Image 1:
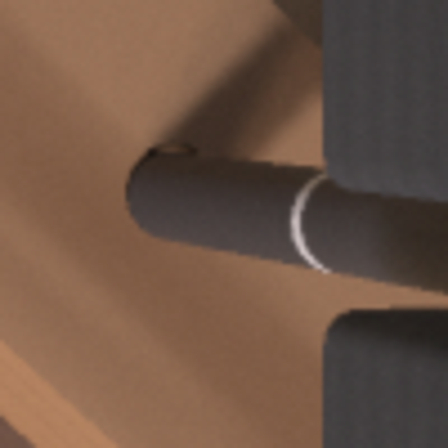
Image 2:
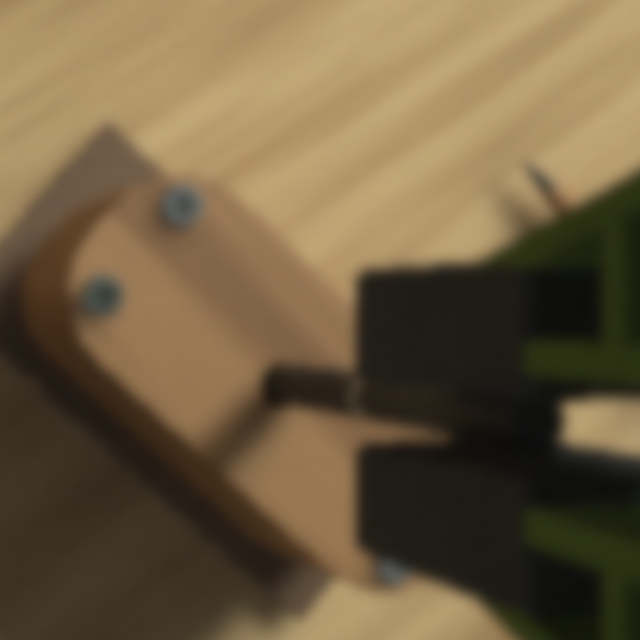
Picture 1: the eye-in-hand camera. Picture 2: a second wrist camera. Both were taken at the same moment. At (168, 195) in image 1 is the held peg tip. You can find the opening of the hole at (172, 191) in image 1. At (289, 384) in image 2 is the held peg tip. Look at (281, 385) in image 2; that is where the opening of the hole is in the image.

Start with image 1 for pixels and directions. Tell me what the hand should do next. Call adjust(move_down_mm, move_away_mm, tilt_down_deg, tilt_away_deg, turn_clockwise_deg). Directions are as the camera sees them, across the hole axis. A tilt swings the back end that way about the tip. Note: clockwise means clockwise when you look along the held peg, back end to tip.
adjust(-0.3, 0.5, 0, 0, 0)

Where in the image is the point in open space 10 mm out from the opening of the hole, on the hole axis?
(234, 200)

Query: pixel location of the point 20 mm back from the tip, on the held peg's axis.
(302, 215)

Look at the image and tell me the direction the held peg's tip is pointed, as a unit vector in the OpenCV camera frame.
[-0.29, 0.00, 0.96]

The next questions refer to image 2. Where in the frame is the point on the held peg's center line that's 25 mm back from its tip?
(375, 397)

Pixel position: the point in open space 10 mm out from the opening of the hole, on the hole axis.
(311, 390)

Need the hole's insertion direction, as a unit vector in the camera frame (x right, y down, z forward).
[-0.29, 0.00, 0.96]

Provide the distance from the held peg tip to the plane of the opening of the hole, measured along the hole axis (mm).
1.1

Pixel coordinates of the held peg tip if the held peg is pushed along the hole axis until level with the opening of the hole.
(285, 384)

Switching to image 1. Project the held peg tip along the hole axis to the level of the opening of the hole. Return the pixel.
(162, 194)

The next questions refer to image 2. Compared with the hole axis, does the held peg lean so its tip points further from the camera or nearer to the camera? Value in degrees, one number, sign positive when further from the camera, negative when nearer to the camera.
0

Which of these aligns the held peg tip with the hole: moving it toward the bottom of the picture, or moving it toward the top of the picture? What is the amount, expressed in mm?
0.3 mm down
